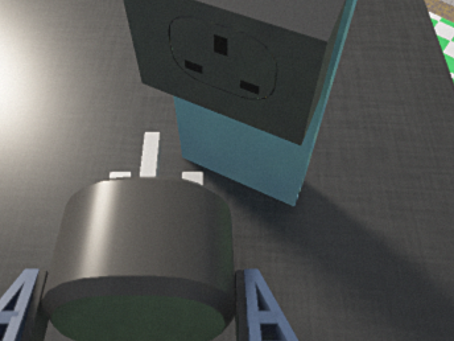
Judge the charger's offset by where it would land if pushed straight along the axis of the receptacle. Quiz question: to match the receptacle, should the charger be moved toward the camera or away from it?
Toward it
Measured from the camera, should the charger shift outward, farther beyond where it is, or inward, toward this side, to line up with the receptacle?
Inward
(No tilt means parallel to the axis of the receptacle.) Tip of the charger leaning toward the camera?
No
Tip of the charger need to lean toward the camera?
Yes
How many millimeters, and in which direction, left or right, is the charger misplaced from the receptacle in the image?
2 mm, left
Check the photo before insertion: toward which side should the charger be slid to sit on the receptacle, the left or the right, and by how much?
The right, 2 mm
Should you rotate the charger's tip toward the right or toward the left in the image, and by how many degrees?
Toward the right, 21°
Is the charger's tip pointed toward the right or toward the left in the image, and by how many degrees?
Toward the left, 21°
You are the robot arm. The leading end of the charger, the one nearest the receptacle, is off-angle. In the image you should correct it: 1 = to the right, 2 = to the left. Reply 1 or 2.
1
